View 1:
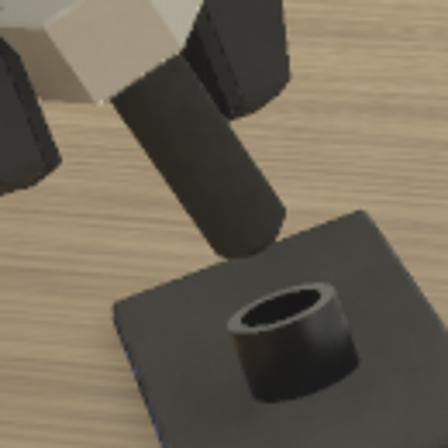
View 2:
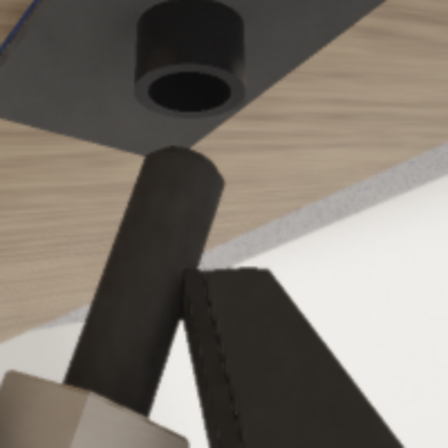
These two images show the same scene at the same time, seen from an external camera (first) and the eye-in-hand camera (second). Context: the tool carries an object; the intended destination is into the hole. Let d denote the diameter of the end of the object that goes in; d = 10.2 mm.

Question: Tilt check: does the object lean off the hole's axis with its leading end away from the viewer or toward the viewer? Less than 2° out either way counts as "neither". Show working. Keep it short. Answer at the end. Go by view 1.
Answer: If it were straight, the object would be seen about 73° from end-on
It's seen about 63° from end-on
Its tail end leans 73 - 63 = 10° toward the viewer, so its leading end points away from the viewer
Answer: away
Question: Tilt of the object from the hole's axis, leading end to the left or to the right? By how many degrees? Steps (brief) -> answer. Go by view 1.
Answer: Leading end at (256, 240)
30 mm back along its center line: (132, 59)
If it were straight, that would be at (178, 19)
The difference has a component of 56.2 px to the left
At about 8.45 px/mm, that's 56.2 / 8.45 = 6.7 mm
Its tail end leans asin(6.7 / 30) = 13° that way, so its leading end points to the right
Answer: 13° right
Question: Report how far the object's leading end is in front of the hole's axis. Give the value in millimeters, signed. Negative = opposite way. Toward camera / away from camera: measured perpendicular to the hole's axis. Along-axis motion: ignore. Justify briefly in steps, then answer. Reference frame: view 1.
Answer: View 1: leading end at (256, 240), hole at (280, 308)
View 2: leading end at (188, 159), hole at (189, 92)
Let g be the gap along the axis, d the offset away from view 1's camera, and s the offset to the right in view 1
s ≈ 0.0 mm
In view 1 it looks 9.0 mm out along the axis: 0.95 g + 0.3 d = 9.0
In view 2 it looks 8.2 mm out along the axis: 0.87 g - 0.42 d + 0.26 s = 8.2
Solving: g = 9.5 mm, d = 0.1 mm
Answer: -0.1
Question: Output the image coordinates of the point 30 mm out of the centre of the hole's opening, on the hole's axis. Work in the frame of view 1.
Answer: (203, 89)
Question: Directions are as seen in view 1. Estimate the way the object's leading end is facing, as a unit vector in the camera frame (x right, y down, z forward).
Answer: [0.60, 0.69, 0.41]
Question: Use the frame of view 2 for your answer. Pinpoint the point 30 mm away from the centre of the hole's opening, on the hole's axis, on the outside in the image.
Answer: (186, 325)
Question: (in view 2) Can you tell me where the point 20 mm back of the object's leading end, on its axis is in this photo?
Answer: (135, 312)
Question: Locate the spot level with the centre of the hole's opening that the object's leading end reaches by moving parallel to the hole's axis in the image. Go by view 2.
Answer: (189, 92)
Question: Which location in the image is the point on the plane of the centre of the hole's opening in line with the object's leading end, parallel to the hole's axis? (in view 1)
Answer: (280, 307)
